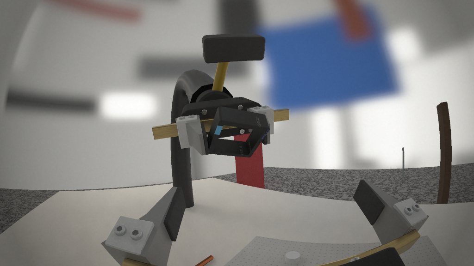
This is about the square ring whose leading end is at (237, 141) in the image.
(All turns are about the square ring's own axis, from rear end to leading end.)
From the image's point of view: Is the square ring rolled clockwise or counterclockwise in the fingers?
clockwise
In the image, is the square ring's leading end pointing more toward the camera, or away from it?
toward
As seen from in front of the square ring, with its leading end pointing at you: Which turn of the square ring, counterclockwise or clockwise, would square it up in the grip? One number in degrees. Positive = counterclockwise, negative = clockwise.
16
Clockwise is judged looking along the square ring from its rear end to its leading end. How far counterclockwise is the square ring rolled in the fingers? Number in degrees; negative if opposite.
16
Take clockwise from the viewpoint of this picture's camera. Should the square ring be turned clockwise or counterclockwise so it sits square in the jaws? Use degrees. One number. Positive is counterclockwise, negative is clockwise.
16
